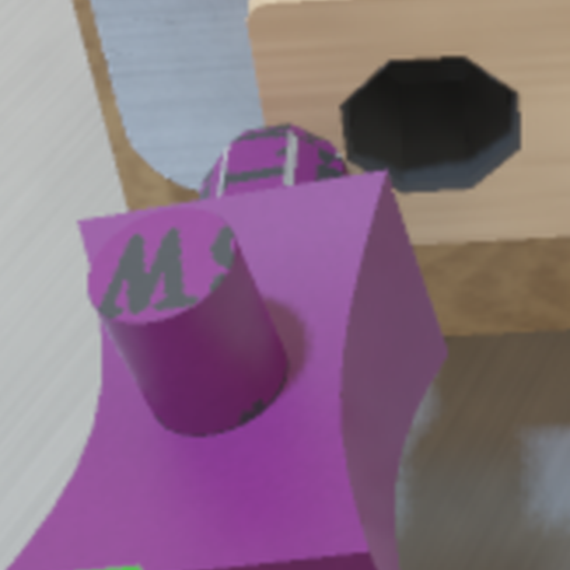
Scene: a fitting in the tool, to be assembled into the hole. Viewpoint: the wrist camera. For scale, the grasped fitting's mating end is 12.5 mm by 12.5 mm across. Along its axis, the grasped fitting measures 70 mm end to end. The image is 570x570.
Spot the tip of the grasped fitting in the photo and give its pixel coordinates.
(283, 167)
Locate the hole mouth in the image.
(431, 127)
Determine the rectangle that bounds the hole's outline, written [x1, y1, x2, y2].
[348, 62, 513, 187]
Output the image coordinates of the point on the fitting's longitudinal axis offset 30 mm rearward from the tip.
(251, 446)
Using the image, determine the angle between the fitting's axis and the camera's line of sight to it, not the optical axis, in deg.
43.0°
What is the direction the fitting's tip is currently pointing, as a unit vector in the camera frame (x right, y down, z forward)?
[0.04, -0.69, 0.72]
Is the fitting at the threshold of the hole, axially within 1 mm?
Yes
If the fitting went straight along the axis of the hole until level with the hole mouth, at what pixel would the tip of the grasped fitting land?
(283, 165)
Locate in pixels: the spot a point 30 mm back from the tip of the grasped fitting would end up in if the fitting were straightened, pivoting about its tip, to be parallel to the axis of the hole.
(266, 446)
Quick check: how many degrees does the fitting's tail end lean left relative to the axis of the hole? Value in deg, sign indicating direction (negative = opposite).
2.1
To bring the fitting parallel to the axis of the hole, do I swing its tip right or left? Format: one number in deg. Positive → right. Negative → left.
-2.1
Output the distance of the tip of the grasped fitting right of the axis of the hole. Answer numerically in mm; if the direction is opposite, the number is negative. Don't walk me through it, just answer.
-12.6
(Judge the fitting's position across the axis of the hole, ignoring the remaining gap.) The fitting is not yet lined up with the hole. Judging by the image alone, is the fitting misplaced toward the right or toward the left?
Toward the left
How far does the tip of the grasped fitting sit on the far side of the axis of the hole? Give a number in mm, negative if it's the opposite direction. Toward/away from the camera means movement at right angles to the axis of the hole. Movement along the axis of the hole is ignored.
4.6
